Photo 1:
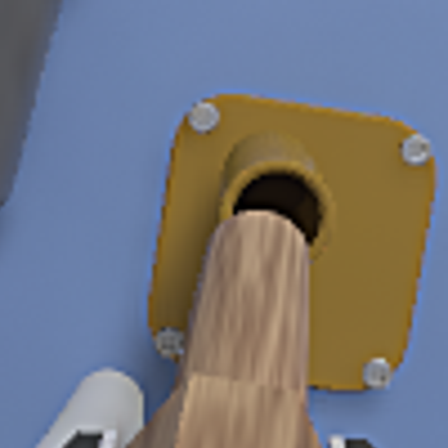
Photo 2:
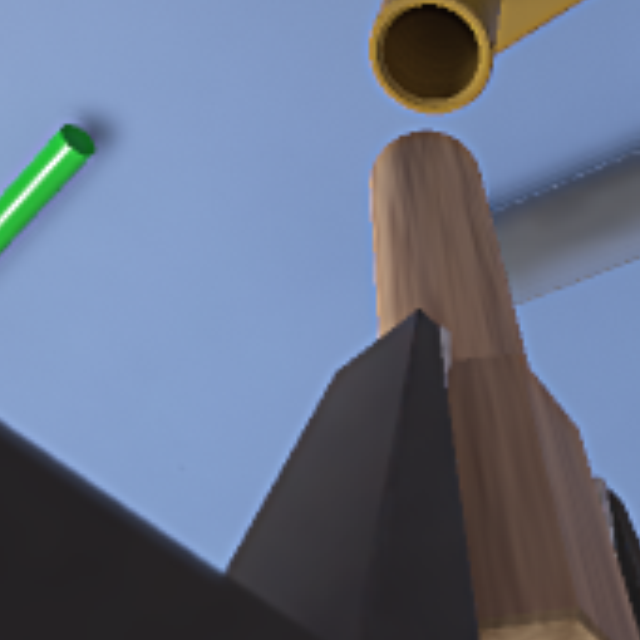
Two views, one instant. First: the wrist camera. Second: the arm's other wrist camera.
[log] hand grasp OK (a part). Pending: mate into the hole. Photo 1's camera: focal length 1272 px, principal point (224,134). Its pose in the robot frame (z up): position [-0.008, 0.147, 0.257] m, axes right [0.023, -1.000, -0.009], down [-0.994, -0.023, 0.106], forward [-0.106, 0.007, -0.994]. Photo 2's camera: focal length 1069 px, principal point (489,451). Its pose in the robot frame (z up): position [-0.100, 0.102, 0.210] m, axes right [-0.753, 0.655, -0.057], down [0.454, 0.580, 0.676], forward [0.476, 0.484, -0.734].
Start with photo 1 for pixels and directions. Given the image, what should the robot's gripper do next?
Tilt the part's tail end 4° to the right and 10° toward the top of the picture, pivoting on its tip. Shift the part 0.0037 m to the right. Then push it straight in.
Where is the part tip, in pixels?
(257,260)
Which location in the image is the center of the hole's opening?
(277,217)
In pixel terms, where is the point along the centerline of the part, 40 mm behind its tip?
(239,397)
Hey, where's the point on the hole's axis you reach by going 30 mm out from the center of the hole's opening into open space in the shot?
(283,254)
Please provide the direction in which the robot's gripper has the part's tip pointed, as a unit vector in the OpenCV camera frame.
[0.07, -0.27, 0.96]
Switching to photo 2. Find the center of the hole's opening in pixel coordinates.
(430,56)
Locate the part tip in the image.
(425,184)
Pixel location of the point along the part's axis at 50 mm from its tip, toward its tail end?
(461,417)
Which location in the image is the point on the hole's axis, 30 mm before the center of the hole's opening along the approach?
(408,150)
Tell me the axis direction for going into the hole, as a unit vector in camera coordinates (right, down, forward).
[0.06, -0.68, 0.73]
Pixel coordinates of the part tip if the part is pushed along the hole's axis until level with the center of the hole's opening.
(448,74)
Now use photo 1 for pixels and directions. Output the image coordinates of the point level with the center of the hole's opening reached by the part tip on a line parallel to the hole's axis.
(254,217)
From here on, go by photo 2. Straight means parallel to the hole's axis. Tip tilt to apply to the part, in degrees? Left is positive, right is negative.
-8°
